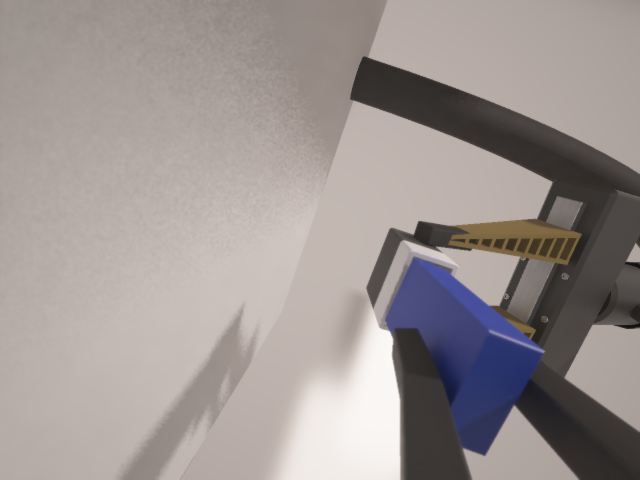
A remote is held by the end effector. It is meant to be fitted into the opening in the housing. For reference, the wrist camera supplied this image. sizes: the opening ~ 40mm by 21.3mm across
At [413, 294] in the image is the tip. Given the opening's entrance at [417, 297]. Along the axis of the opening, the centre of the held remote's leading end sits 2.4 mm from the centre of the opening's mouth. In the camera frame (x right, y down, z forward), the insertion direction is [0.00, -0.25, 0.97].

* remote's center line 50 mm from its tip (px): [448, 342]
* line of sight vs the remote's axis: 24°
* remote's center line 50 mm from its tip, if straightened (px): [449, 350]

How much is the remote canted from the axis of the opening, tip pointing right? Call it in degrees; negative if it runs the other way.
1

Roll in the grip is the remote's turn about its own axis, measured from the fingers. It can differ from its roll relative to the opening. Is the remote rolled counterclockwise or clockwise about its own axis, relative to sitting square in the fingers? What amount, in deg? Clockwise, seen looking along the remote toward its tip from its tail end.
clockwise, 21°

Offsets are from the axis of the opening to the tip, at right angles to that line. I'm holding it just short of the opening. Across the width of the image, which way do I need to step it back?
To the right.

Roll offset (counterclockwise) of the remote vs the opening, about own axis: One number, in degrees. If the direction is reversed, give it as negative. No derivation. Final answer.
-3

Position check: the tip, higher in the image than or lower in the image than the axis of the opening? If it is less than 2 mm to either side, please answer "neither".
higher

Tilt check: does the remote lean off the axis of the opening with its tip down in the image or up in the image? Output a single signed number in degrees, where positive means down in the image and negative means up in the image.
3

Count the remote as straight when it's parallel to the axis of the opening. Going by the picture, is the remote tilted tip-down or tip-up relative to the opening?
tip-down
